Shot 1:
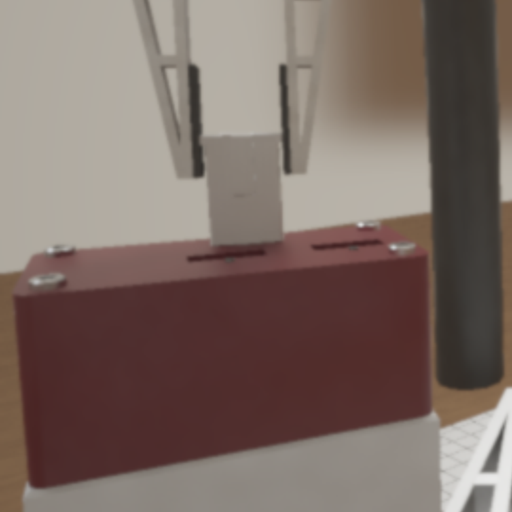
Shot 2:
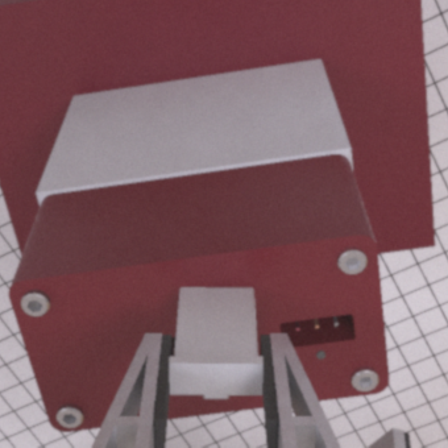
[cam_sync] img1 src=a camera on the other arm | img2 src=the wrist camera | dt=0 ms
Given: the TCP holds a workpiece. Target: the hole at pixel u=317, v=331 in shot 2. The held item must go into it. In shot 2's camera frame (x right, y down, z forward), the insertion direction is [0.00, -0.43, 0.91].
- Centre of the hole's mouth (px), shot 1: [347, 244]
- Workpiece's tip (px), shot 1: [248, 242]
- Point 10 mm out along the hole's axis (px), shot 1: [346, 202]
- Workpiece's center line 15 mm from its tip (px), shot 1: [244, 178]
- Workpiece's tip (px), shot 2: [216, 300]
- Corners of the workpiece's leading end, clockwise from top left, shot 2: [179, 286], [254, 286], [253, 313], [180, 313]
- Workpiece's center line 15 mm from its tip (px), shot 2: [216, 344]
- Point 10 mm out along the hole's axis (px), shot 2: [323, 362]
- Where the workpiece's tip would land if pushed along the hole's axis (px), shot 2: [216, 299]
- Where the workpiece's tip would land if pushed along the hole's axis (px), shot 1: [248, 243]
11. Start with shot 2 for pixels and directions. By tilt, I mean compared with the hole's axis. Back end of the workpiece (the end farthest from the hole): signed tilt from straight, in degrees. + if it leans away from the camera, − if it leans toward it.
-2°
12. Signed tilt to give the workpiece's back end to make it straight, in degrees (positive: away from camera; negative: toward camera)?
+2°
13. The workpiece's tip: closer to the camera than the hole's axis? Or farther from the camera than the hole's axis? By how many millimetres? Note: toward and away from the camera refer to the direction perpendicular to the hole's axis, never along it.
11 mm closer
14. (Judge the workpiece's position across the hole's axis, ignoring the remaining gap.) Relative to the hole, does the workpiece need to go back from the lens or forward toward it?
Back from the lens, 11 mm.
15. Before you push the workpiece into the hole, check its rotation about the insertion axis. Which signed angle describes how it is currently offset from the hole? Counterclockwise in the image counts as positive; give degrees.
-9°
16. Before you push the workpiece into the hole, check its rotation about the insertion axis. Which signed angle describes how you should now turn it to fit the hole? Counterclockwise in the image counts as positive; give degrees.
+9°
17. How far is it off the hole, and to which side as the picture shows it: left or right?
21 mm to the left
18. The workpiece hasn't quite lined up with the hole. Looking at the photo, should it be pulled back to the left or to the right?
It should be pulled back to the right.
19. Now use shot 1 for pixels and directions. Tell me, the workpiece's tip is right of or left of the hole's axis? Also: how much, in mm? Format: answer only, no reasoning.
22 mm left
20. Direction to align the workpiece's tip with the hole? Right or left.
Right
